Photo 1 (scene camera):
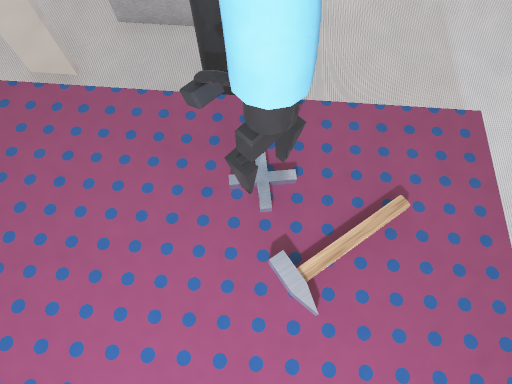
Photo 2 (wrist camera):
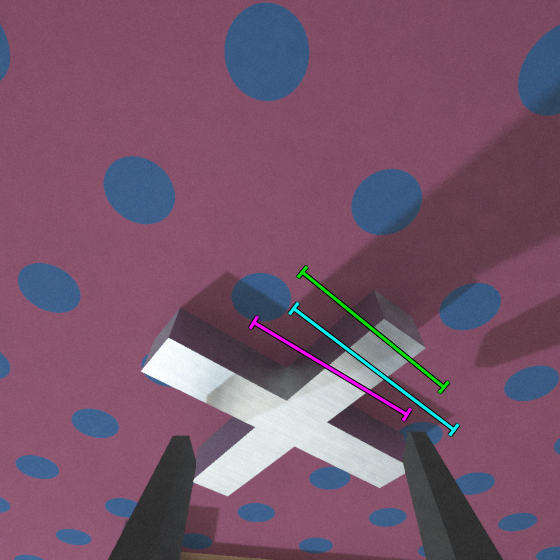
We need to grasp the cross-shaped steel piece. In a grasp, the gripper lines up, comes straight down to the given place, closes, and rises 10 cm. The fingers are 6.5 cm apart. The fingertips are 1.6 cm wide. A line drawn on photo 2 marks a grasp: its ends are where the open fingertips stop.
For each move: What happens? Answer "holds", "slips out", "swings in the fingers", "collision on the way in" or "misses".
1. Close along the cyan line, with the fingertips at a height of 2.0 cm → misses
